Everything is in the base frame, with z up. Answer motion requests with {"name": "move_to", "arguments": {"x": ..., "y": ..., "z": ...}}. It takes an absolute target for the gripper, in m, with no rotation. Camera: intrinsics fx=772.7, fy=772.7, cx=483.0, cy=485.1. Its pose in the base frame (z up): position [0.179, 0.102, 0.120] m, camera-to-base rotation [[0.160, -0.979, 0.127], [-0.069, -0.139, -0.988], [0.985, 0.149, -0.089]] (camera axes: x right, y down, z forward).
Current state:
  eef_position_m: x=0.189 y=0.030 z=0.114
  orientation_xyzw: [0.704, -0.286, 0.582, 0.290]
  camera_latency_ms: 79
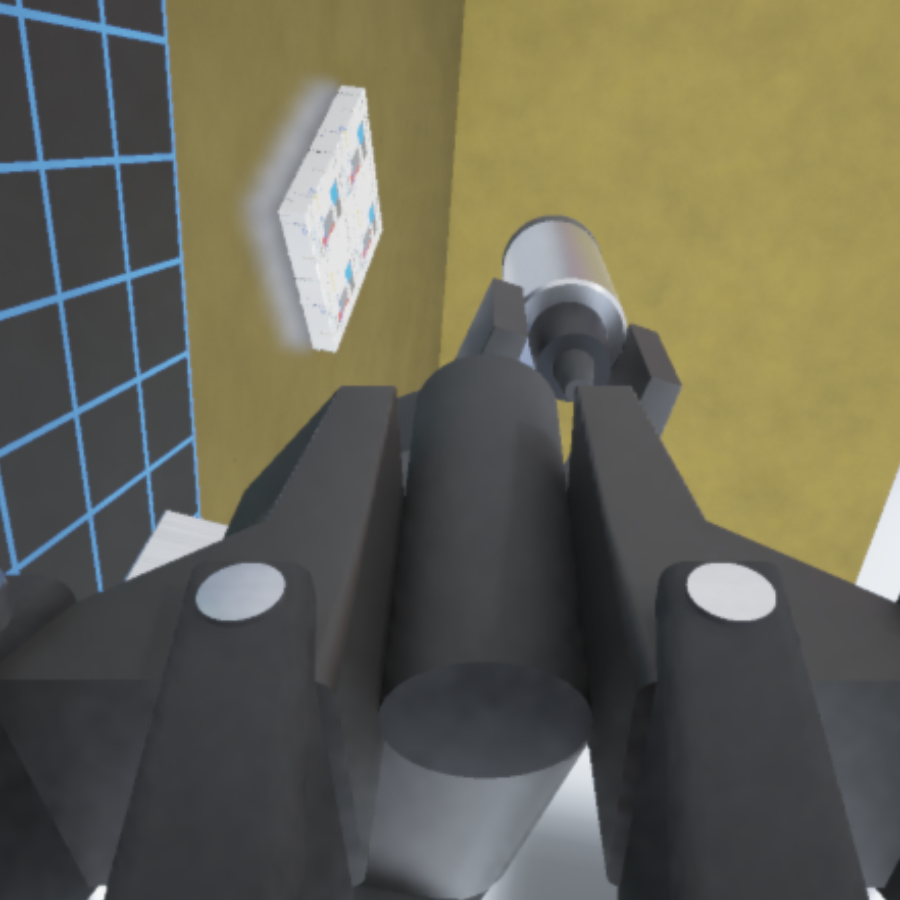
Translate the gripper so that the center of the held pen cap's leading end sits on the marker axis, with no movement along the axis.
{"name": "move_to", "arguments": {"x": 0.184, "y": 0.023, "z": 0.128}}
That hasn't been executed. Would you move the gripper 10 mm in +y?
{"name": "move_to", "arguments": {"x": 0.189, "y": 0.040, "z": 0.114}}
